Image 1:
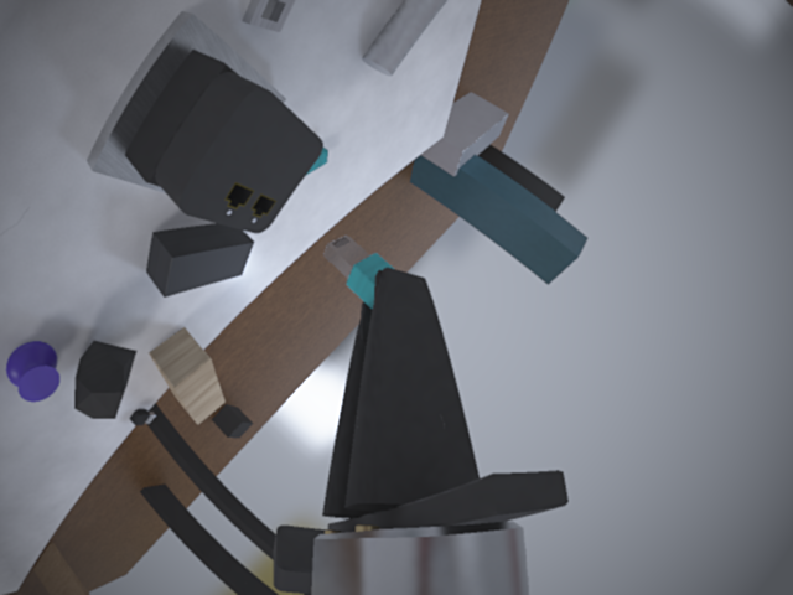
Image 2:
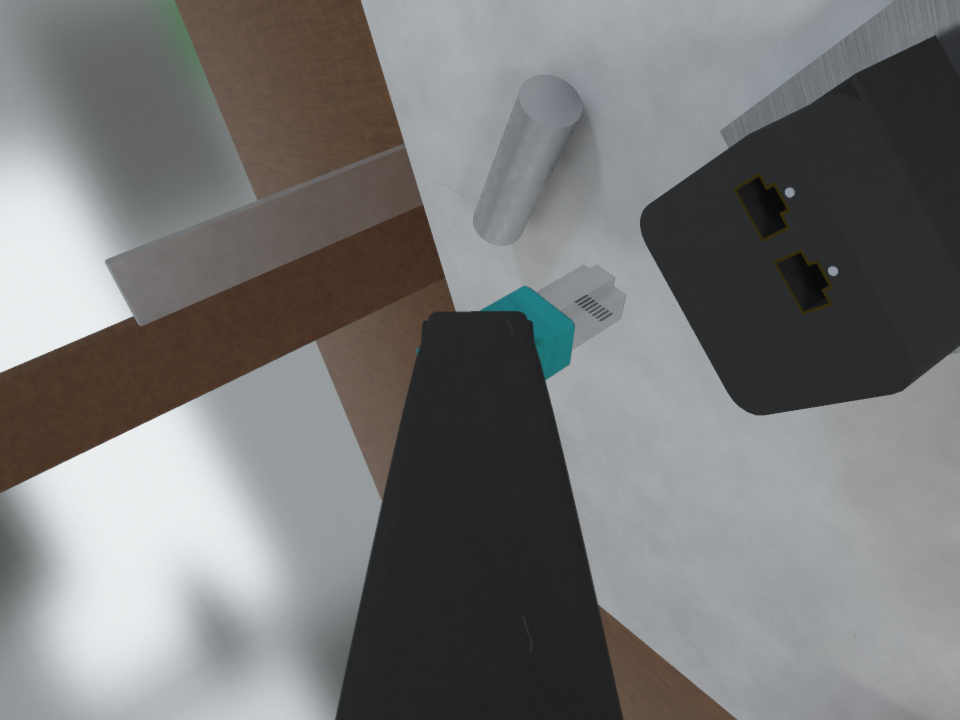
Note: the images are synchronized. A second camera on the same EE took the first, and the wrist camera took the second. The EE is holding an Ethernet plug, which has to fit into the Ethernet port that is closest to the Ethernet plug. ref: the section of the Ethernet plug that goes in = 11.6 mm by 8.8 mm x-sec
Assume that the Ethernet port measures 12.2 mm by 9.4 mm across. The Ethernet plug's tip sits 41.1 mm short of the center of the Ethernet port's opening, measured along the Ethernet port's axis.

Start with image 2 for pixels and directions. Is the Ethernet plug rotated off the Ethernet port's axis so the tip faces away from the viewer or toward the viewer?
Away
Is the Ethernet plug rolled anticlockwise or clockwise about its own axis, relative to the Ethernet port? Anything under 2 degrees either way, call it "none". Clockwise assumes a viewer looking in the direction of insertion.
Anticlockwise
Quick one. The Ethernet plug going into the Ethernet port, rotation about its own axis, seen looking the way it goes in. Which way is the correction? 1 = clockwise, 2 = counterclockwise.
1
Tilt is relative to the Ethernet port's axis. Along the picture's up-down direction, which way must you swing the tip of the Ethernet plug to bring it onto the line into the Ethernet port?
Downward
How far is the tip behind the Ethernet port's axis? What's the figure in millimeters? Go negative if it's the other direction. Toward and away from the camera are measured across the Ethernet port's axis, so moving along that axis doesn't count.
6
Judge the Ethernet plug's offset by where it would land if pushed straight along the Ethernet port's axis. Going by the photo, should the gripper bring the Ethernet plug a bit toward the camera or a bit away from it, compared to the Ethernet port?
A bit toward the camera, 6 mm.
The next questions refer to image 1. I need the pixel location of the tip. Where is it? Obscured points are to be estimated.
(335, 244)
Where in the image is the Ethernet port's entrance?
(264, 204)
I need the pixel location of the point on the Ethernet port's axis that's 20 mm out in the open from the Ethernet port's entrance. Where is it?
(292, 228)
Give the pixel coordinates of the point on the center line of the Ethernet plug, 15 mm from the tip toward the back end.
(360, 268)
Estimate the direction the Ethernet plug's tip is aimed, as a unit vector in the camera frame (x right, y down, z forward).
[-0.73, -0.65, 0.21]
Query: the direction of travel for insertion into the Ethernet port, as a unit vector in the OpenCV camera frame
[-0.77, -0.62, 0.18]
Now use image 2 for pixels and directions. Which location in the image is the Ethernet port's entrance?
(761, 208)
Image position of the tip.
(603, 291)
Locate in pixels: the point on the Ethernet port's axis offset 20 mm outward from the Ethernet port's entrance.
(696, 243)
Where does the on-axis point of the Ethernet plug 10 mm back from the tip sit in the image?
(567, 312)
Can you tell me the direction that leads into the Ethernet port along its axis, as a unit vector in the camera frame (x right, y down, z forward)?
[0.81, -0.45, 0.38]
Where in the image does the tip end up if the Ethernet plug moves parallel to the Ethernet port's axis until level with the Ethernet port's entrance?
(741, 215)
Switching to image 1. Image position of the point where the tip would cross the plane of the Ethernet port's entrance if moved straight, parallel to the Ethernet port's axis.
(272, 194)
